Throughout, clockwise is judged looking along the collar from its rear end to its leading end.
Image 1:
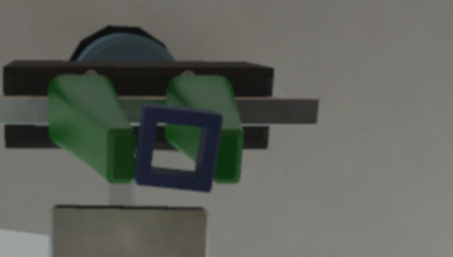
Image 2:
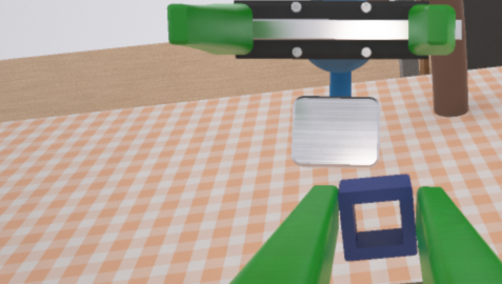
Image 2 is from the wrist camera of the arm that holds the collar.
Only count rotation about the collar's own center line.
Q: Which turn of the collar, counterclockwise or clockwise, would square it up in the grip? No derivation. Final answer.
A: Clockwise
